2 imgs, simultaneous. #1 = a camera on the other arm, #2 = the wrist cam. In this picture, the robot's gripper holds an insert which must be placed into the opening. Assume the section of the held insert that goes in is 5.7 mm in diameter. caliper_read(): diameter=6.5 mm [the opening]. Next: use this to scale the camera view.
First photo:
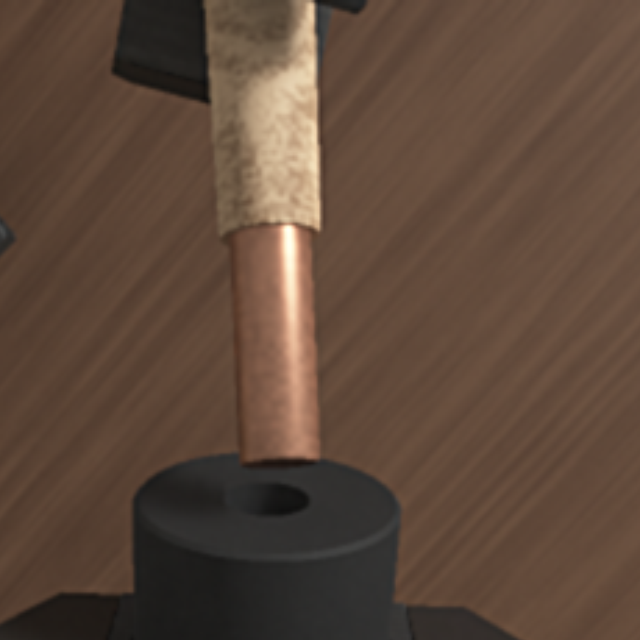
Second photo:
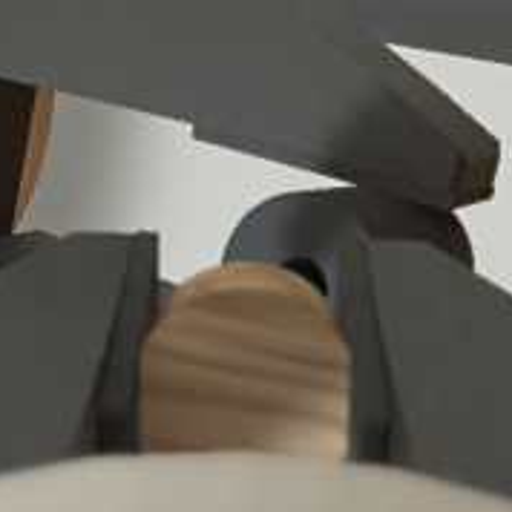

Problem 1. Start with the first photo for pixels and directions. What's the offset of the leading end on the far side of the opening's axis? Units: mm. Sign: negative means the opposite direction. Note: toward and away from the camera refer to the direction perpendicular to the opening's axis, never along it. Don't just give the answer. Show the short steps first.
The first photo: leading end at (279, 463), opening at (266, 498)
The second photo: leading end at (247, 289), opening at (299, 287)
Let g be the gap along the axis, d the offset away from the first photo's camera, and s the offset to the right in the first photo
s ≈ 0.8 mm
In the first photo it looks 2.5 mm out along the axis: 0.92 g + 0.39 d = 2.5
In the second photo it looks 5.3 mm out along the axis: 0.48 g - 0.78 d + 0.41 s = 5.3
Solving: g = 4.3 mm, d = -3.7 mm
=> -3.7
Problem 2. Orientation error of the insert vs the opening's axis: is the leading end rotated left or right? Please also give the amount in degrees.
5 degrees right
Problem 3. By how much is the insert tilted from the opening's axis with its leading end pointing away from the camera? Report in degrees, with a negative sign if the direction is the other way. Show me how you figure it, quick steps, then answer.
If it were straight, the insert would be seen about 69° from end-on
It's seen about 98° from end-on
Its back end leans 98 - 69 = 29° away from the camera, so its leading end points towards the camera
=> -29
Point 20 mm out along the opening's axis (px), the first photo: (277, 224)
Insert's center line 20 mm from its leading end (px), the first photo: (267, 180)
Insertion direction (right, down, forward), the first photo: [-0.02, 0.87, 0.50]
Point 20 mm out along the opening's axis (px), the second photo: (198, 309)
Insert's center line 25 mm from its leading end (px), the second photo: (246, 332)
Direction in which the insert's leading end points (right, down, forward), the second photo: [0.05, -0.17, 0.98]
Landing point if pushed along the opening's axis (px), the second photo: (267, 284)
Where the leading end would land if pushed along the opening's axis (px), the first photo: (277, 519)
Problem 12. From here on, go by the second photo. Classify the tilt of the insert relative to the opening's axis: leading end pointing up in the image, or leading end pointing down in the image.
Up
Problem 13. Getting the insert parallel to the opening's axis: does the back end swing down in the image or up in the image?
Up
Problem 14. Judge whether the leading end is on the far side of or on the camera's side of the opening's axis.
Far side
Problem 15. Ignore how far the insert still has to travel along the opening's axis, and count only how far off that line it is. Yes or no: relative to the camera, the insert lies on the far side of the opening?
Yes
